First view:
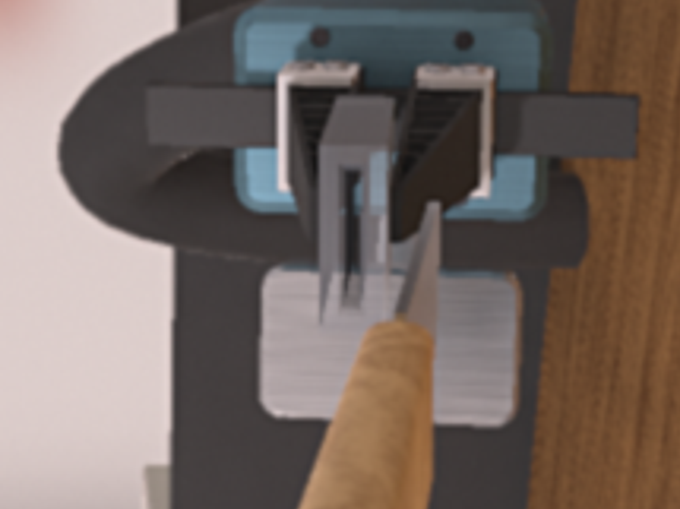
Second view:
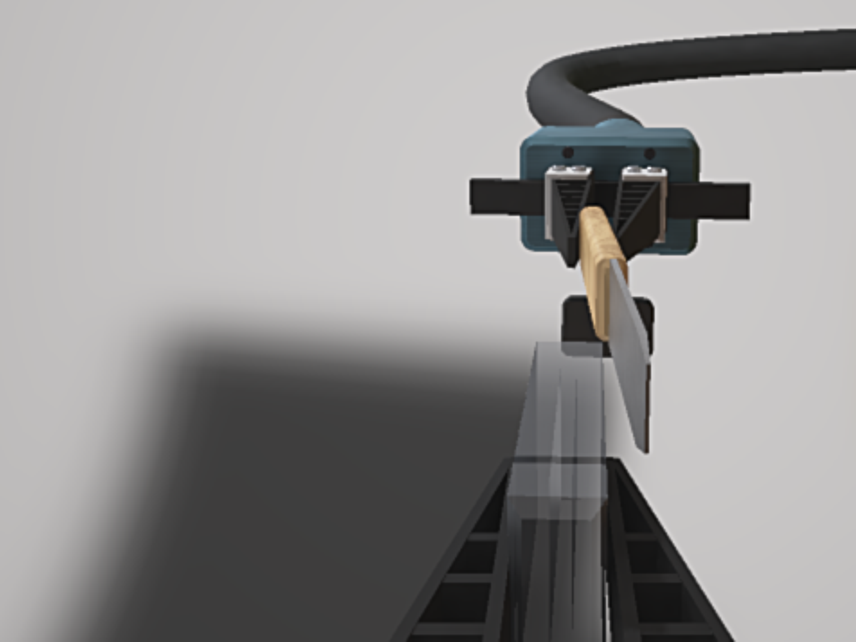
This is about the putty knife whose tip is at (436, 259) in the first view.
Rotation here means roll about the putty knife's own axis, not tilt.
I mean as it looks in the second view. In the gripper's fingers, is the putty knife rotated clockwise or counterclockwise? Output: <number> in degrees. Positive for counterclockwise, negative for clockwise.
0

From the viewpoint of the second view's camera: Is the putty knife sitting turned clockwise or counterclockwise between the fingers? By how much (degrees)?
0 deg
